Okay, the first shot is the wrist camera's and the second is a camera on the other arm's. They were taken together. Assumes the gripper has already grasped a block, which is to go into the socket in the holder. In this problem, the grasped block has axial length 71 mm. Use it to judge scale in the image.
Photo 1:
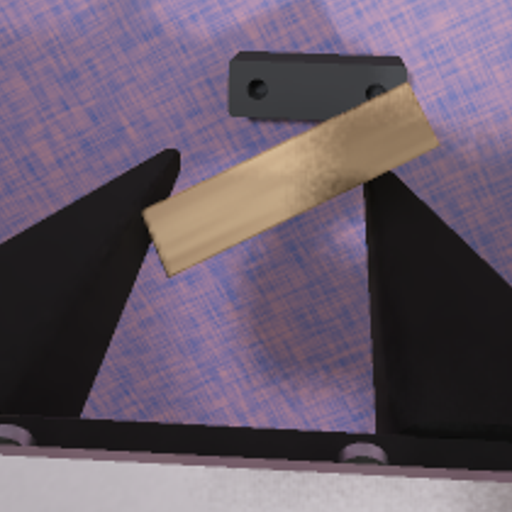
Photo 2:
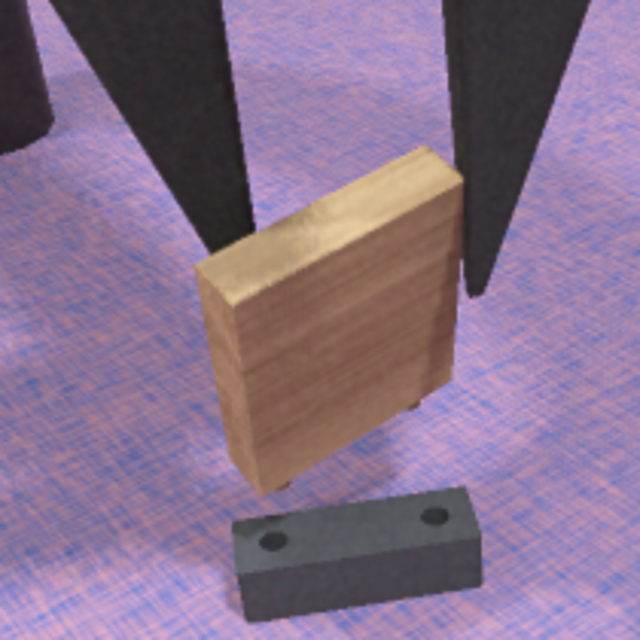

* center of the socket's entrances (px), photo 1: [316, 91]
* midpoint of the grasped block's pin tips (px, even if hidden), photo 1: [310, 152]
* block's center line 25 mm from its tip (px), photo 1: [305, 159]
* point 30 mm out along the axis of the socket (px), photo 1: [312, 120]
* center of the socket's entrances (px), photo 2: [355, 528]
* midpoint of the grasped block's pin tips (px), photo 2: [344, 440]
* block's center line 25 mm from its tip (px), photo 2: [341, 373]
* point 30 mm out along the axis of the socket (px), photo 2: [344, 426]
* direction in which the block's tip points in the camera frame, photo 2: [-0.01, 0.57, 0.82]
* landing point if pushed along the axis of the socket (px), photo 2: [349, 487]
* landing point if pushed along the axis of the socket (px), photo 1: [313, 137]

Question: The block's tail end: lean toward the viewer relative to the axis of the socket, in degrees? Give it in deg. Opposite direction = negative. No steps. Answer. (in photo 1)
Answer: 16.6

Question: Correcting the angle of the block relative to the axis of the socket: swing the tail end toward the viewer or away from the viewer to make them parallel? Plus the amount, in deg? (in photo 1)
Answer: 16.6° away

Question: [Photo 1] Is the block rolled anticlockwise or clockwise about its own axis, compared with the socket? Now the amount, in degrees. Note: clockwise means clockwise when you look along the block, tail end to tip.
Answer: 28.1° anticlockwise

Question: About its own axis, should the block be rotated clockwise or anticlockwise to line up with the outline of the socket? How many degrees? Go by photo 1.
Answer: 28.1° clockwise

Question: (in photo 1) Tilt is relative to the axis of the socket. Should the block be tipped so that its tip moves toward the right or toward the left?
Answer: Its tip should move toward the left.

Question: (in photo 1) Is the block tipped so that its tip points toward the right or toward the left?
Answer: Its tip points toward the right.

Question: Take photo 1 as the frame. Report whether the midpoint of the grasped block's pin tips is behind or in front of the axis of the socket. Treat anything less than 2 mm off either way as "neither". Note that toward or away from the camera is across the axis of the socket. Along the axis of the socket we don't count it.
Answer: behind

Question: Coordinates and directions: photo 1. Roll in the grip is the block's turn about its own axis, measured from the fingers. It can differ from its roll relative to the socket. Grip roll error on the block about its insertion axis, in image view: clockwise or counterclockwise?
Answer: counterclockwise
